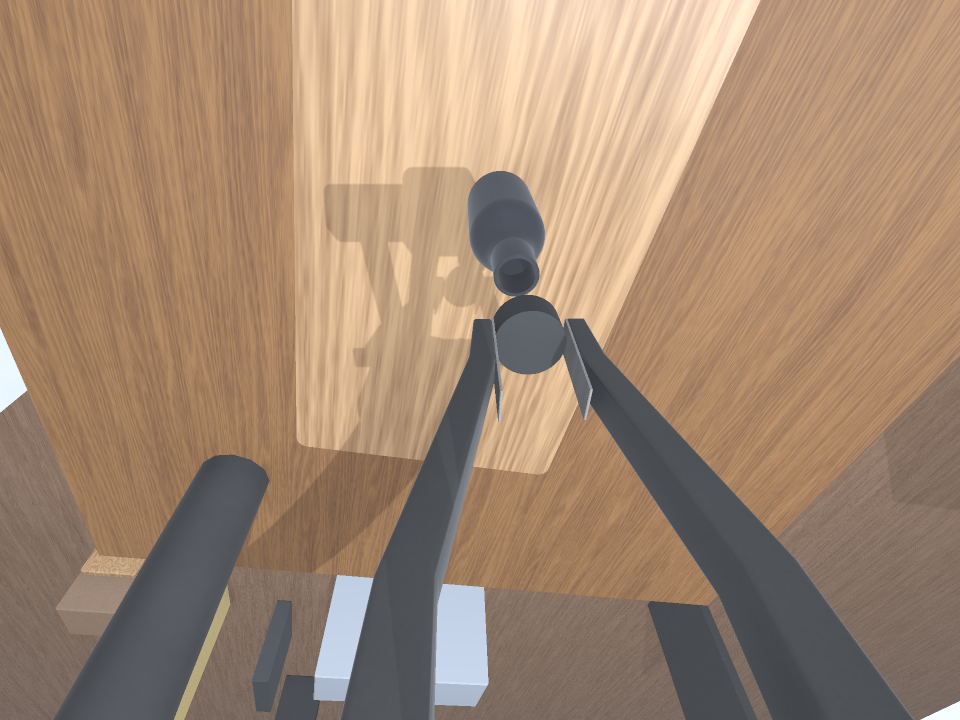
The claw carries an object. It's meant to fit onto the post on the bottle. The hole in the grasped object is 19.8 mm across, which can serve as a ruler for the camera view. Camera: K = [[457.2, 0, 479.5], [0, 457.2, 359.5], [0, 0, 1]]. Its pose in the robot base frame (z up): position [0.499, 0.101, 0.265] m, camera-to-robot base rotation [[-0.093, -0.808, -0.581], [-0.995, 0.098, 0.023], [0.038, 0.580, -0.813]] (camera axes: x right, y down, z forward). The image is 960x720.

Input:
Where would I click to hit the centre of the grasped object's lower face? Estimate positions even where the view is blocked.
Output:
(525, 325)
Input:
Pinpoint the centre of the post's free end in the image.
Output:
(516, 276)
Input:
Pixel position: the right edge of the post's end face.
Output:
(539, 270)
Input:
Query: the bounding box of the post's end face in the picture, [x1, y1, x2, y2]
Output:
[493, 254, 539, 297]
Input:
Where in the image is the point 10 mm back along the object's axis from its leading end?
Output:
(528, 338)
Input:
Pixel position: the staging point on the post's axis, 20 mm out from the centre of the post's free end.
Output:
(522, 299)
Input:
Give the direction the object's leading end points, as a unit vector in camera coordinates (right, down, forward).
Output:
[-0.03, -0.51, 0.86]
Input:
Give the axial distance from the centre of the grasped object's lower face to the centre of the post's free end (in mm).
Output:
31 mm
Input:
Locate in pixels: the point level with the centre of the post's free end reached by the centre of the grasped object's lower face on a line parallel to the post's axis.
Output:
(516, 286)
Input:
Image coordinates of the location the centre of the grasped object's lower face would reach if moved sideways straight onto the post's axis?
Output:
(525, 314)
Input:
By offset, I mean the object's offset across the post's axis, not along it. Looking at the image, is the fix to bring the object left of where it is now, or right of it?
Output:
The fix is to bring it right.
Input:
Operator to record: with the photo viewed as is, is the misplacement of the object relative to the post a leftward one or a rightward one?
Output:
Leftward
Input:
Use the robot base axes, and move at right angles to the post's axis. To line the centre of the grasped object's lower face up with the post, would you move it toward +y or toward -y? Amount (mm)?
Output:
0 mm
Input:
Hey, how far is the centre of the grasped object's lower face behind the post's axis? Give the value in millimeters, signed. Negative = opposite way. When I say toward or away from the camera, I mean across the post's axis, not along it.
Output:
5
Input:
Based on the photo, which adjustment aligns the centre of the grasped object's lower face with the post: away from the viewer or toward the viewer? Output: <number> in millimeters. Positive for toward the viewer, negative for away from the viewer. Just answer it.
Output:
5
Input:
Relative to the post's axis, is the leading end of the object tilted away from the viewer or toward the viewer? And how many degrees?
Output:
Away, 5.1°
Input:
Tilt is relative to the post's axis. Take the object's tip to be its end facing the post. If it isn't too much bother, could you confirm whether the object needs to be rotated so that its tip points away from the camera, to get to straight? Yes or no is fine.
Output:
No
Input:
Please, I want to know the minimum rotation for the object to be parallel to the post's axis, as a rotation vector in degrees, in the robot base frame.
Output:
[0, -5, 0]
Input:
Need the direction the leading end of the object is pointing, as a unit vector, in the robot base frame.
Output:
[-0.09, 0.00, -1.00]
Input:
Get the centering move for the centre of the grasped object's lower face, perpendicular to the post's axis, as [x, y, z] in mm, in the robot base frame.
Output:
[4.6, -0.3, 0.0]
